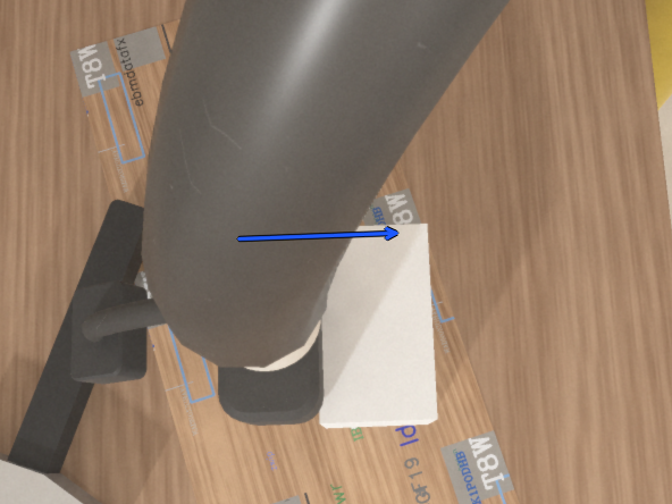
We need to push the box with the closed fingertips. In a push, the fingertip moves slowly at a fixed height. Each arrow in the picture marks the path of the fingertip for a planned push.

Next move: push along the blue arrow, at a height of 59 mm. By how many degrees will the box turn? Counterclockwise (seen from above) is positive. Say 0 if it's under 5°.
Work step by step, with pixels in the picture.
The push goes from (239, 238) to (395, 233).
In the picture, it goes mostly right.
The center of mass is at (374, 331). Projected to the push's height, it's at (374, 326).
The push's line passes above the center of mass.
Pushing right, above the center of mass, turns it clockwise.
Answer: -34
